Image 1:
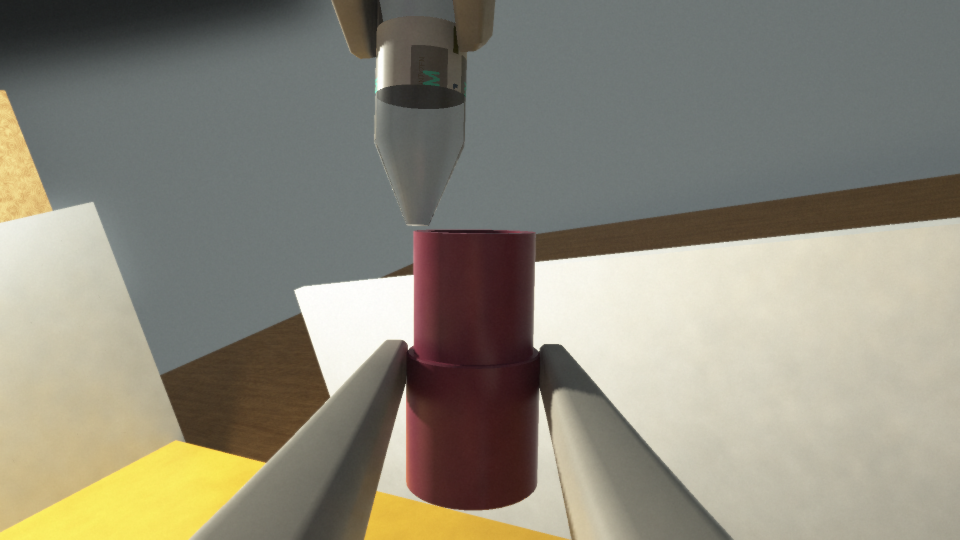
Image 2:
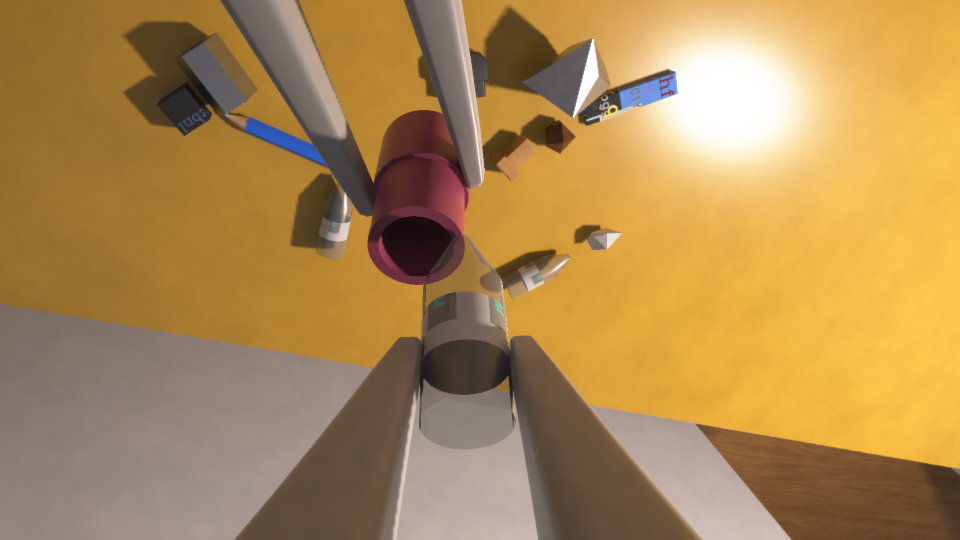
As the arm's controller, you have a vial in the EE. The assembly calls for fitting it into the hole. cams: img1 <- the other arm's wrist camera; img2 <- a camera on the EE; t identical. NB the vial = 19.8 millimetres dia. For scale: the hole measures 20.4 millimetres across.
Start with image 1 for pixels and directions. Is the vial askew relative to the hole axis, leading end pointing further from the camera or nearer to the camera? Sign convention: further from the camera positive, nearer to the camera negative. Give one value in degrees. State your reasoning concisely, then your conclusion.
Leading end at (417, 225)
30 mm back along its center line: (421, 88)
If it were straight, that would be at (418, 85)
The difference has a component of 2.6 px further from the camera
At about 0.88 px/mm, that's 2.6 / 0.88 = 3.0 mm
Its back end leans asin(3.0 / 30) = 6° that way, so its leading end points nearer to the camera
So: -6
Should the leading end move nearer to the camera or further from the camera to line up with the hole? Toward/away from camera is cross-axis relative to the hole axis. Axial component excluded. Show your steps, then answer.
Image 1: leading end at (417, 225), hole at (474, 231)
Image 2: leading end at (461, 241), hole at (416, 247)
Let g be the gap along the axis, d the offset away from image 1's camera, and s the offset to the right in image 1
s ≈ -12.5 mm
In image 1 it looks 1.2 mm out along the axis: 1.0 g + 0.04 d = 1.2
In image 2 it looks -2.7 mm out along the axis: 0.6 g + 0.71 d + 0.37 s = -2.7
Solving: g = 1.1 mm, d = 1.8 mm
So: Nearer
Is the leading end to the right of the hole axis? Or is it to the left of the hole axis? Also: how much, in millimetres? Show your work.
Leading end at (417, 225), hole at (474, 231)
Gap along the axis ≈ 1.2 mm
Pushed straight in, it lands at (417, 230)
Its miss has a component of 57.2 px to the left
Scale that way ≈ 4.59 px/mm
Offset = 57.2 / 4.59 = 12.5 mm
So: Left, 12.5 mm
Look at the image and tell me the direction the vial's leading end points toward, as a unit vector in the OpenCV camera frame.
[-0.02, 1.00, -0.01]
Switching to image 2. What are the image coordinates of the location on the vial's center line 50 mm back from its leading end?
(466, 398)
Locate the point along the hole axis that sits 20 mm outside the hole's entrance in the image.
(411, 295)
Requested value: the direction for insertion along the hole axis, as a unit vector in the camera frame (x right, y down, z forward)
[-0.01, -0.61, 0.79]
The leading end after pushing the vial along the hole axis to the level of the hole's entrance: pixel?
(461, 239)
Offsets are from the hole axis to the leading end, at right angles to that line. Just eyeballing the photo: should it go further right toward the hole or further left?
It should go further left.
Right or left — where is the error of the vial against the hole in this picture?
Right
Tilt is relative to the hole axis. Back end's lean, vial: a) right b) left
a
